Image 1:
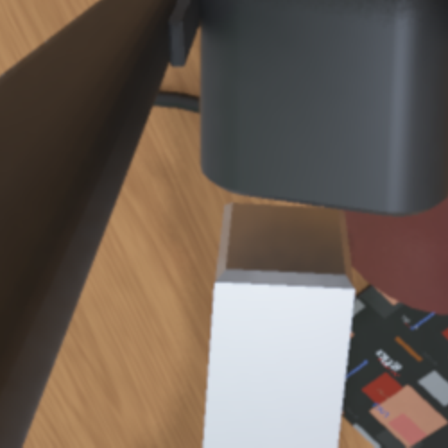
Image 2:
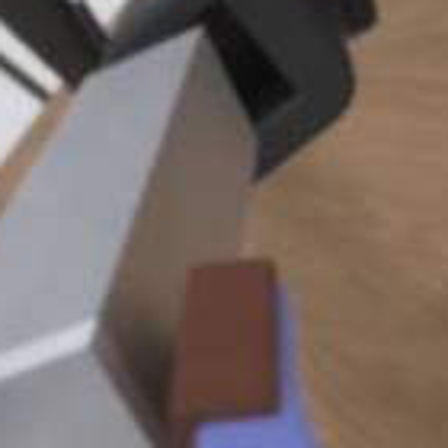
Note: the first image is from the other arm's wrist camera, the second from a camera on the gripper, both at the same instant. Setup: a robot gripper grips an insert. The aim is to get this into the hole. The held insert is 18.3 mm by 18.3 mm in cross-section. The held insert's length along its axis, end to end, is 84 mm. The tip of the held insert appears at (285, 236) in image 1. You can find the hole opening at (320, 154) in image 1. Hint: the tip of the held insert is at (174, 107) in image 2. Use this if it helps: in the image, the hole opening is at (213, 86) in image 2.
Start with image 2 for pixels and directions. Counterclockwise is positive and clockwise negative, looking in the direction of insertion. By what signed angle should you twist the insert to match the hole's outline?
+14.8°

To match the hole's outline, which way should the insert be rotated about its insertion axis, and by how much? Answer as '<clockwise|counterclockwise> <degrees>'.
counterclockwise 14.8

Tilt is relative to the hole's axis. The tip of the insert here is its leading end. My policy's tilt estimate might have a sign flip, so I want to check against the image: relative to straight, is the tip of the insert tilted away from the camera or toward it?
The tip is tilted toward the camera.

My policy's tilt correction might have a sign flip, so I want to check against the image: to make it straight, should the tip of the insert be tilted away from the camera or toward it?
The tip should be tilted away from the camera.

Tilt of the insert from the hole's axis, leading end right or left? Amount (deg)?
2.4° right

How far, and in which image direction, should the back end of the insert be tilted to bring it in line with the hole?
2.4° to the right

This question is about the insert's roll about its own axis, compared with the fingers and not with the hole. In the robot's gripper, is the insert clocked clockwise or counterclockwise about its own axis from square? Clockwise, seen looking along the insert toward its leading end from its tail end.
counterclockwise
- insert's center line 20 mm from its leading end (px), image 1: (274, 359)
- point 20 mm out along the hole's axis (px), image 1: (316, 280)
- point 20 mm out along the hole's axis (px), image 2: (208, 127)
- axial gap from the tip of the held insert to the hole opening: 11 mm
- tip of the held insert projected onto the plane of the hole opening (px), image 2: (179, 85)
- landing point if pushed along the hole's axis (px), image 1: (287, 162)

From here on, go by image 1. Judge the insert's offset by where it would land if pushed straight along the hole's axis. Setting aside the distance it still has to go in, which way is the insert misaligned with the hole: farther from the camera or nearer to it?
Nearer

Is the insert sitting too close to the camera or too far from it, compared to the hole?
Too close

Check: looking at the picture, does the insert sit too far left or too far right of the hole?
Too far left
